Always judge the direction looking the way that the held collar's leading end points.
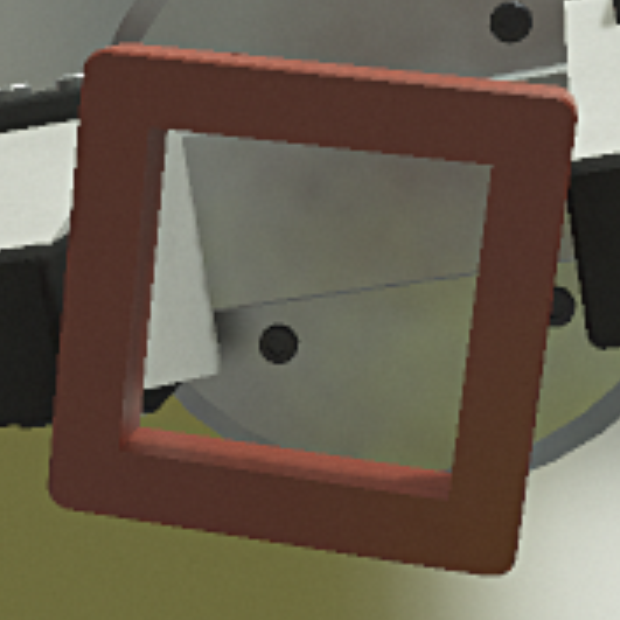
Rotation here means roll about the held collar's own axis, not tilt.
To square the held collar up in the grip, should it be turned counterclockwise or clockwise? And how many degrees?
clockwise, 16°
